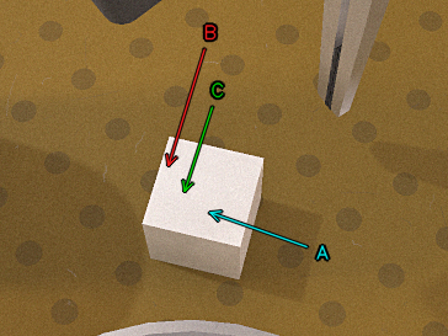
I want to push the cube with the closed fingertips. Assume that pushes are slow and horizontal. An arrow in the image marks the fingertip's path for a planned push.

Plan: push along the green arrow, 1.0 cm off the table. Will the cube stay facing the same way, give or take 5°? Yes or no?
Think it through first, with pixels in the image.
The push goes from (212, 106) to (184, 191).
In the image, it goes mostly down.
The center of mass is at (205, 209). Projected to the push's height, it's at (205, 217).
The push's line passes left of the center of mass.
Pushing down, left of the center of mass, turns it counterclockwise.
Answer: No
